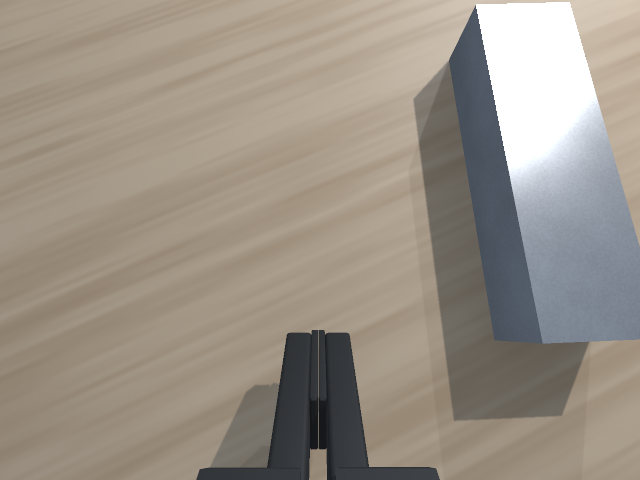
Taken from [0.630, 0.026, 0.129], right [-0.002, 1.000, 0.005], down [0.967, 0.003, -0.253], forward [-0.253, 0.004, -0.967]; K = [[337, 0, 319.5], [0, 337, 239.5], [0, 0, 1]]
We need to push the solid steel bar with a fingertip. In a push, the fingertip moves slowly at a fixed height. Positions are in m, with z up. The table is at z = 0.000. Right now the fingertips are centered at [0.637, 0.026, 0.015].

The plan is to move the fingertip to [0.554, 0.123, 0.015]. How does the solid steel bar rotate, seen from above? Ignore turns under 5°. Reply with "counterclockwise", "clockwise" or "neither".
neither

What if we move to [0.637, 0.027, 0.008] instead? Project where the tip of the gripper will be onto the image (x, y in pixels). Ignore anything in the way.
[322, 349]
